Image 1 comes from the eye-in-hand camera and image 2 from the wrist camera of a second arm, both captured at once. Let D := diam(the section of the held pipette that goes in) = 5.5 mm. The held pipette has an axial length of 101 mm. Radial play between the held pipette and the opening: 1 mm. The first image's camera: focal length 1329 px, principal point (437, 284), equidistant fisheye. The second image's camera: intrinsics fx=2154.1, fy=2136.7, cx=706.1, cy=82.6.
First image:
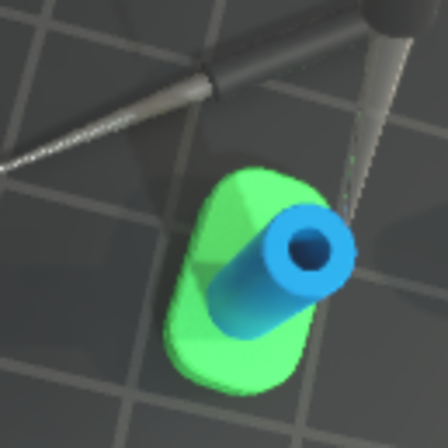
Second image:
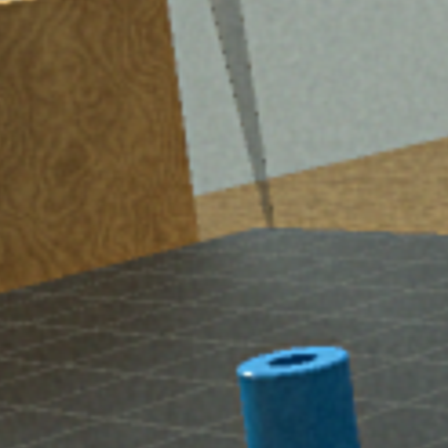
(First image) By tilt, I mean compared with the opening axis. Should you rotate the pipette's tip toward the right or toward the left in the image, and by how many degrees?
Toward the left, 9°
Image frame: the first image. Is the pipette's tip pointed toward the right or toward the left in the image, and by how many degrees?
Toward the right, 9°
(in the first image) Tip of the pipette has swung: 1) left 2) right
2
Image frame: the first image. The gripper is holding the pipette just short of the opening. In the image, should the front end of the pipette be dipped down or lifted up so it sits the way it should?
up
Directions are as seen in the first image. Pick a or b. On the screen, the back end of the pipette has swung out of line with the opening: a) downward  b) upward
b
